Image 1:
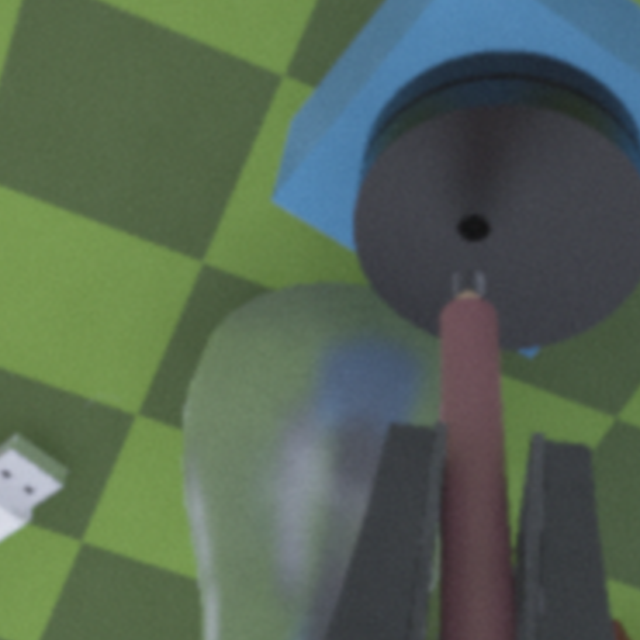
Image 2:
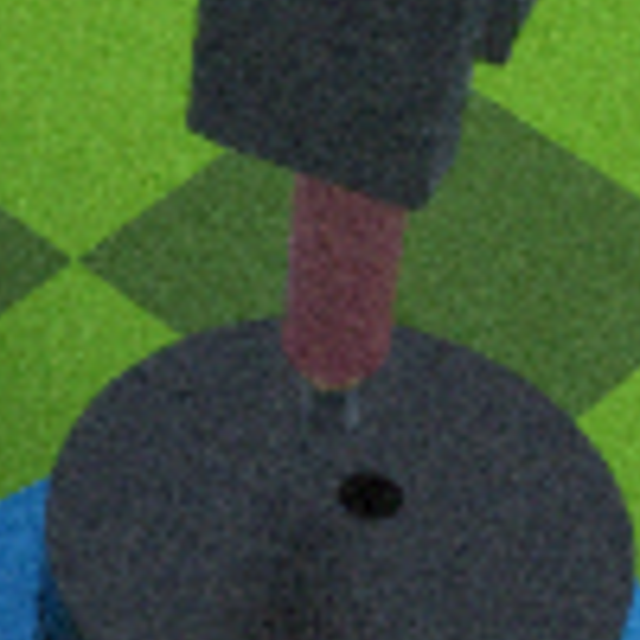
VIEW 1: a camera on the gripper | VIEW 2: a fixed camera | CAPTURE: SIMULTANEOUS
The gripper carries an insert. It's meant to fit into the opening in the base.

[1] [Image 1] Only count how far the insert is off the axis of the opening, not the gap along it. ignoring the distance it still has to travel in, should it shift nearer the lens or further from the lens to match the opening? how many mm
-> nearer the lens, 3.8 mm

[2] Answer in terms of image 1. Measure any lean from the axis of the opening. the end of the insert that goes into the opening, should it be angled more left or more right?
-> right
